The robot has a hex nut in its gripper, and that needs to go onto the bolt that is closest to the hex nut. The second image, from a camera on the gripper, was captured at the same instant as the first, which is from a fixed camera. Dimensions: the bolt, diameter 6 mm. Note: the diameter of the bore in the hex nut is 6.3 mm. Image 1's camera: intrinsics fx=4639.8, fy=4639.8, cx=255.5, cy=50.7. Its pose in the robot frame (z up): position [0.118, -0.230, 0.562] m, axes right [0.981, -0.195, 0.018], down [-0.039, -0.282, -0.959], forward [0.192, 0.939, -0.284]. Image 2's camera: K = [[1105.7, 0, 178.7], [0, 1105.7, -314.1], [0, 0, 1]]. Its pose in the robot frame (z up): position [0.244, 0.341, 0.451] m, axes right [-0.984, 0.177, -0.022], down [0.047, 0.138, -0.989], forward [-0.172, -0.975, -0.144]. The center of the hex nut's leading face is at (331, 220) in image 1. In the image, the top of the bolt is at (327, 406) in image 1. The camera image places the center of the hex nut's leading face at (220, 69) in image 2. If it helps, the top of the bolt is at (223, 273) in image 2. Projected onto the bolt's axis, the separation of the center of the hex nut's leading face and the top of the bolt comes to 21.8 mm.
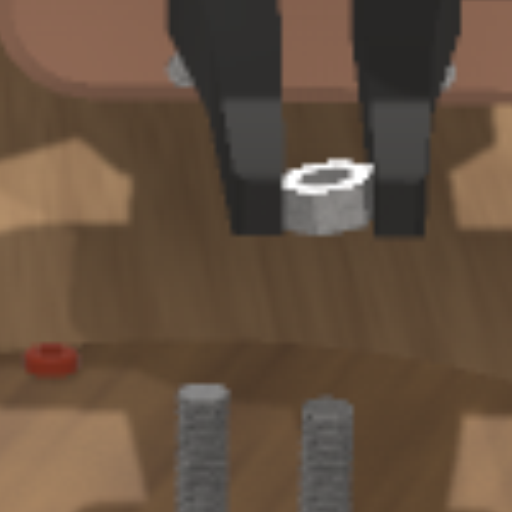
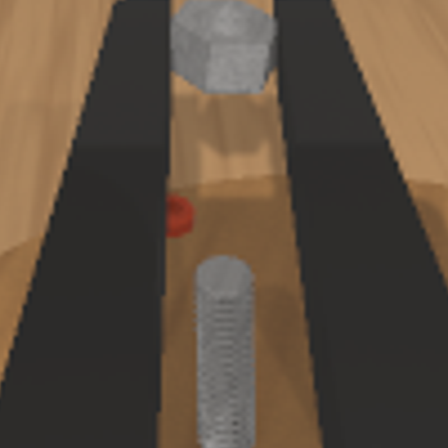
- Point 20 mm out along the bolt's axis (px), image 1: (331, 236)
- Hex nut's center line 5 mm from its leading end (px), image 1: (325, 177)
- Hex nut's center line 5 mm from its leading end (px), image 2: (227, 21)
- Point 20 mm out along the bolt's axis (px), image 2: (220, 86)
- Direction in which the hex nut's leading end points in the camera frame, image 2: [-0.13, 0.98, 0.15]
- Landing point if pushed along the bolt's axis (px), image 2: (223, 274)
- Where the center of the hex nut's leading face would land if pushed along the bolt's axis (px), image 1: (327, 406)
